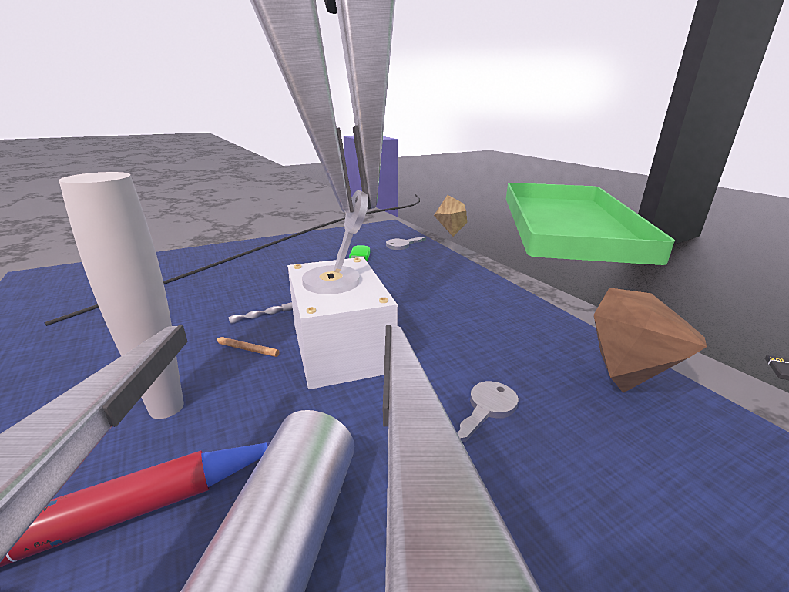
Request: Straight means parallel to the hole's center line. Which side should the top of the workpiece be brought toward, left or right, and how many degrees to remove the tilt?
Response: Left, 21°
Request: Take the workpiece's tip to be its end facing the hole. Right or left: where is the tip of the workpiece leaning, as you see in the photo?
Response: left
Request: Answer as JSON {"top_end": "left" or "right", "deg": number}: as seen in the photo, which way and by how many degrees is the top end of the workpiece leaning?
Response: {"top_end": "right", "deg": 21}
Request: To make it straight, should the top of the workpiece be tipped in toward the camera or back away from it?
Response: It should be tipped 6 degrees in toward the camera.
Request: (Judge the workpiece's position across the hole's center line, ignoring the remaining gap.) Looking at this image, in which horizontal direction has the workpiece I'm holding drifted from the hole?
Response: To the right.
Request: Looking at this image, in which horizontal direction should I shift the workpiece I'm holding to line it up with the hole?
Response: To the left.
